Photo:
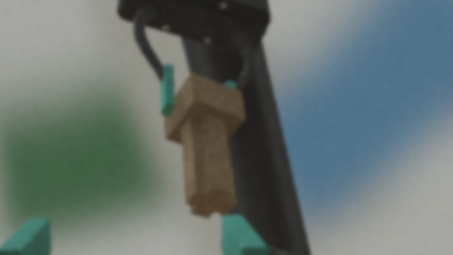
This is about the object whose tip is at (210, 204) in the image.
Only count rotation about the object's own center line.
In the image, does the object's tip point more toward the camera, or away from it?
toward
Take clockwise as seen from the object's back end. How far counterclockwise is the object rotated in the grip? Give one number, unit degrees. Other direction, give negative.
7
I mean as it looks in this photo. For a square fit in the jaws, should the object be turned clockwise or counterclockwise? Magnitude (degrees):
counterclockwise, 7 deg
